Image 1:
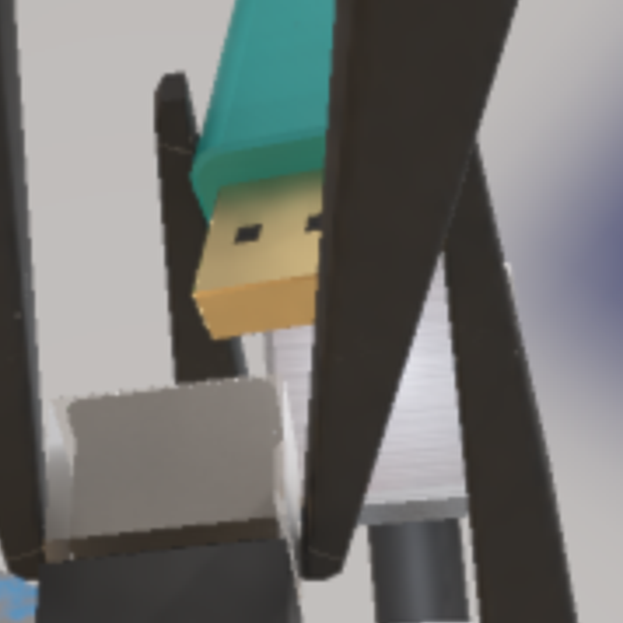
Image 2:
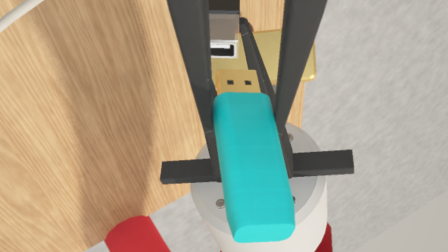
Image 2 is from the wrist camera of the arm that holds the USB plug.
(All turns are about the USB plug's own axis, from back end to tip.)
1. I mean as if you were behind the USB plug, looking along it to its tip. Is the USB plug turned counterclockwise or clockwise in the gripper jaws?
clockwise

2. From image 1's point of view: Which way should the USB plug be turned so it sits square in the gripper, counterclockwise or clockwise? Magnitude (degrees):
clockwise, 10 degrees

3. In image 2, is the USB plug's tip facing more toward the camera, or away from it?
away

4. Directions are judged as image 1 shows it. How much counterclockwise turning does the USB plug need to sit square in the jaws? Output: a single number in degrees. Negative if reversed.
-10

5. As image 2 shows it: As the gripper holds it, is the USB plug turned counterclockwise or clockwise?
clockwise
